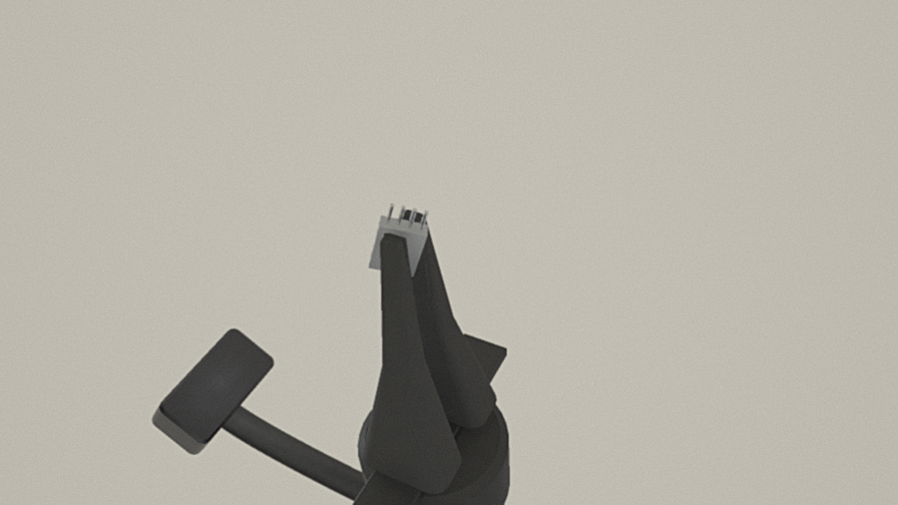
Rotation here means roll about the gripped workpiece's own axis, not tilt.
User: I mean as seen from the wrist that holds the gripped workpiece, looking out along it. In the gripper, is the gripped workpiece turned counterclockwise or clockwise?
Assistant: Clockwise

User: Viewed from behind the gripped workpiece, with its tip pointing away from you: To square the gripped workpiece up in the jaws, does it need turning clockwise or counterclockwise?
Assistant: Counterclockwise

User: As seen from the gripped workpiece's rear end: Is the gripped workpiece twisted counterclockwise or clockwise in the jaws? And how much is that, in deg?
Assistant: 24.8° clockwise

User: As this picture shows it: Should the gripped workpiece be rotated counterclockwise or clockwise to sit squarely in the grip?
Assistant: Clockwise
